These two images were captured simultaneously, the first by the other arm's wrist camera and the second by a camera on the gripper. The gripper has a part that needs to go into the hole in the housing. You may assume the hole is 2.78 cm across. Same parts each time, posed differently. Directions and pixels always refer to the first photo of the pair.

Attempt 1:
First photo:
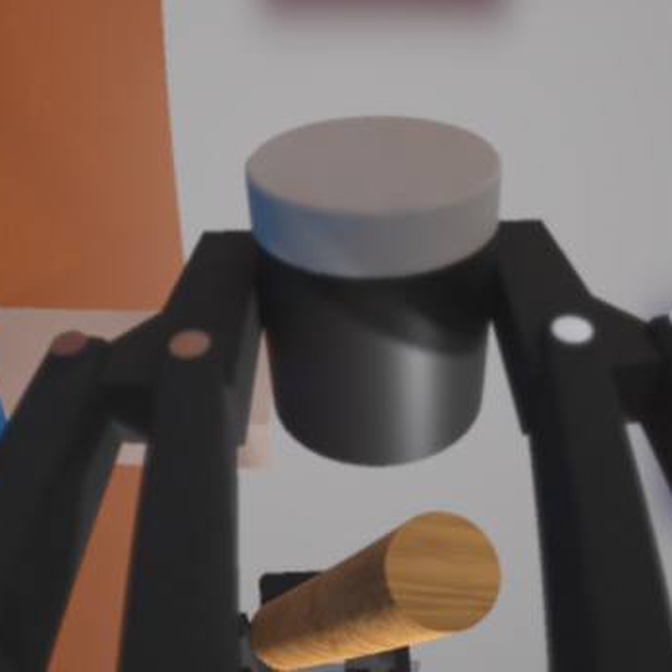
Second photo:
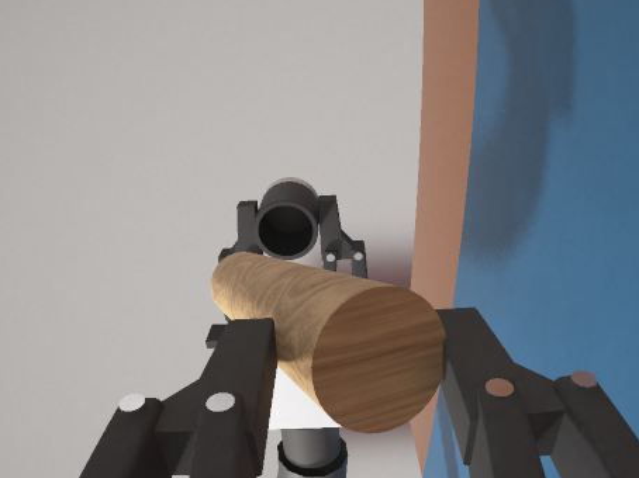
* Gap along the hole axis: 52.4 mm

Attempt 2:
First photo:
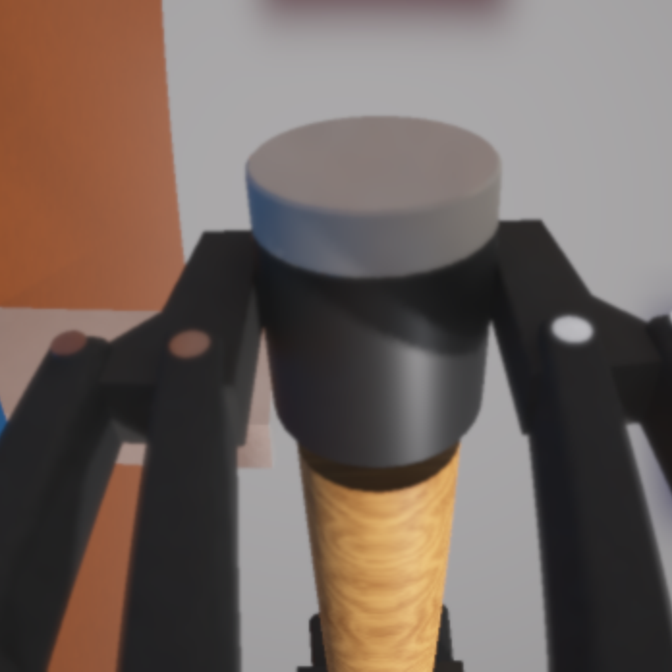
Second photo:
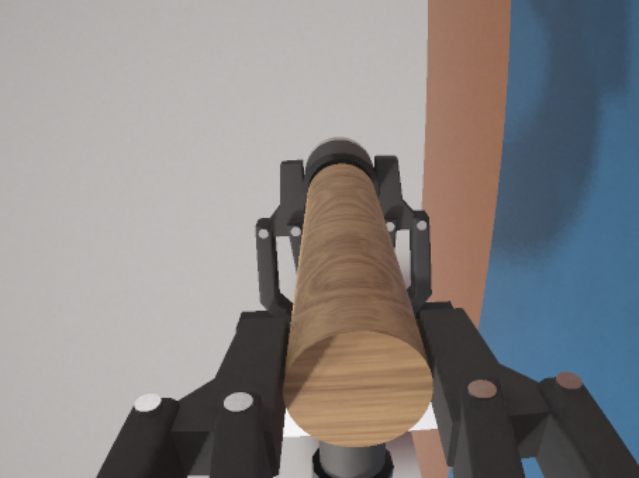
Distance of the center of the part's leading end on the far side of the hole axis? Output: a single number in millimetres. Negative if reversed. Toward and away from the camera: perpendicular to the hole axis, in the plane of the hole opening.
0.0
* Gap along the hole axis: 8.8 mm

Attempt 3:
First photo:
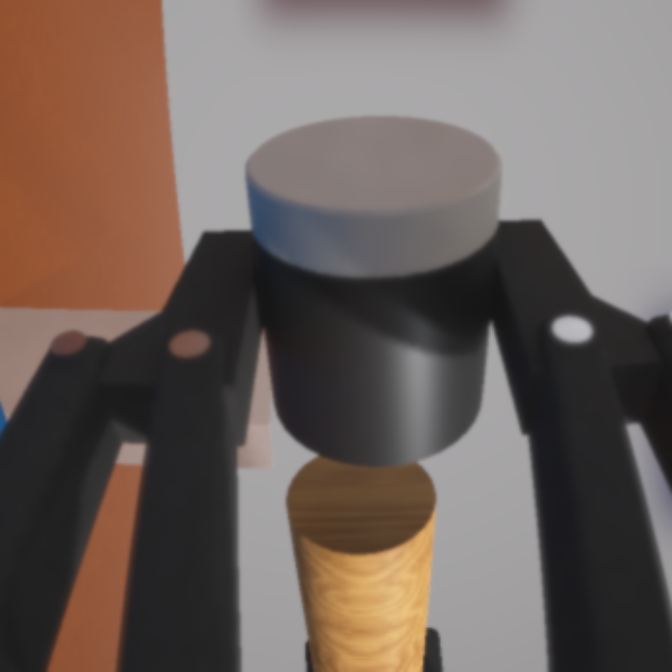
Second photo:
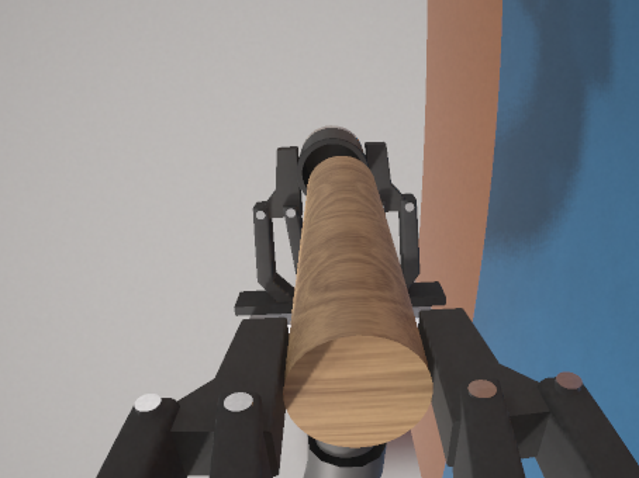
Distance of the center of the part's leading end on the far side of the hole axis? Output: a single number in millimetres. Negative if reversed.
-0.1
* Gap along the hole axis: 26.0 mm

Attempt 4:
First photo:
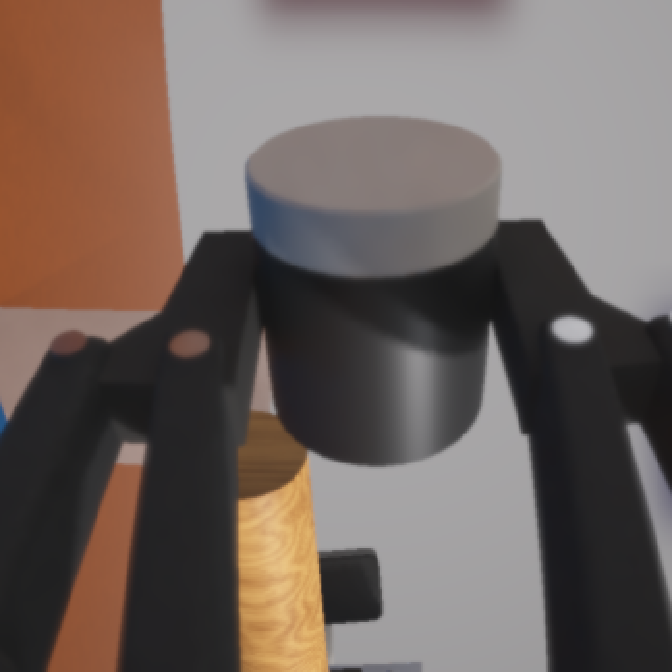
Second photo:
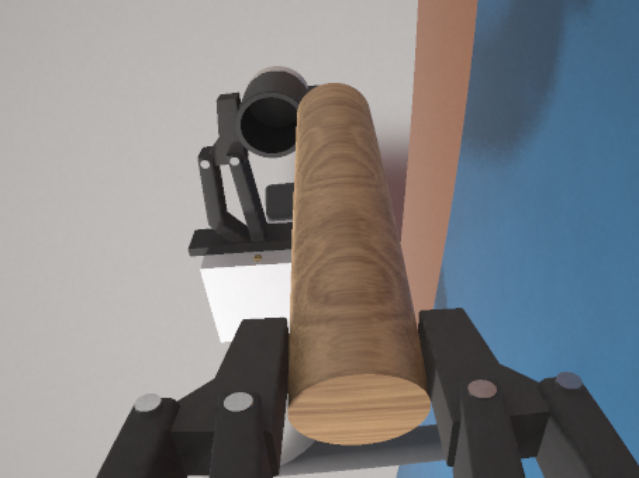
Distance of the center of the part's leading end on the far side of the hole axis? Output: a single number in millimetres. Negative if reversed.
18.2
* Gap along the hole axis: 29.2 mm
